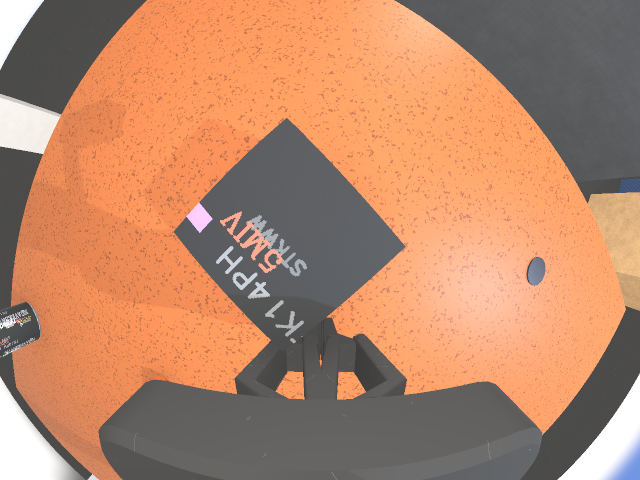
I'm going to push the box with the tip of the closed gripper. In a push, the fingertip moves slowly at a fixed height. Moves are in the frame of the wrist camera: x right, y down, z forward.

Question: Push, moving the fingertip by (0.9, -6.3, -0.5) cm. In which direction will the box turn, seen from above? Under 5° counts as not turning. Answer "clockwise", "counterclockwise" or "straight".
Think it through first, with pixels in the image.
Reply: The push goes from (321, 330) to (335, 235).
In the image, it goes mostly up.
The center of mass is at (292, 233). Projected to the push's height, it's at (297, 230).
The push's line passes right of the center of mass.
Pushing up, right of the center of mass, turns it counterclockwise.
Answer: counterclockwise

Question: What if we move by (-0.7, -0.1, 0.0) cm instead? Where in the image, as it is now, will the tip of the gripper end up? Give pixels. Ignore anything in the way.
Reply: (310, 328)
